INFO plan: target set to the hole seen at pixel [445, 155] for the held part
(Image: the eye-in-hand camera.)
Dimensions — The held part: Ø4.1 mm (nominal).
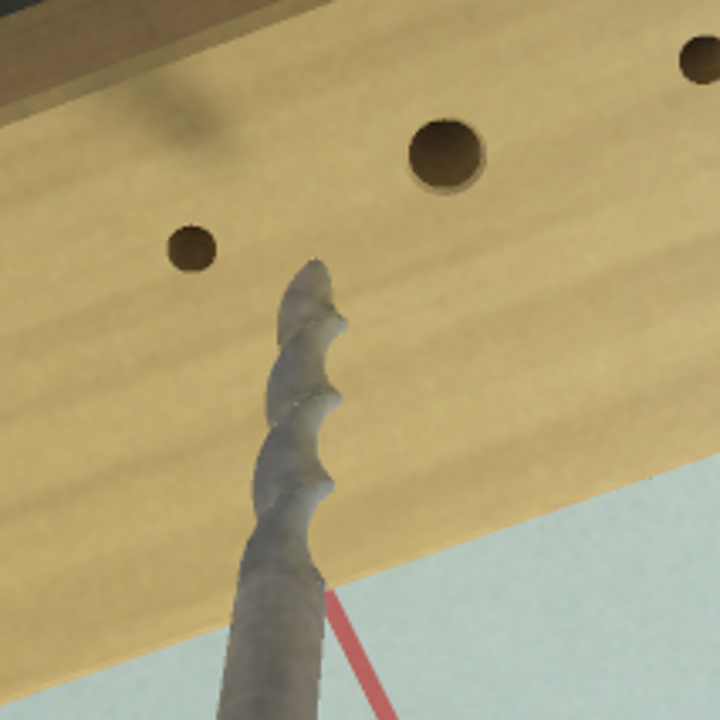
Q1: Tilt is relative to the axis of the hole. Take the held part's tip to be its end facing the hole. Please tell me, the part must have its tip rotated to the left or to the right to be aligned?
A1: To the left.
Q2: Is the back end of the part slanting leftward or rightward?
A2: It slants leftward.
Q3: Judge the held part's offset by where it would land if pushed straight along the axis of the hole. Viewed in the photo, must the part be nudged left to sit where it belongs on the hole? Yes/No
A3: No
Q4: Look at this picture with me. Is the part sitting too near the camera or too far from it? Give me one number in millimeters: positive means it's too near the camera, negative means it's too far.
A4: -3 mm
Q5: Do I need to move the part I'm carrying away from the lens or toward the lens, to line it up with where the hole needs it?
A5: I need to move it toward the lens.
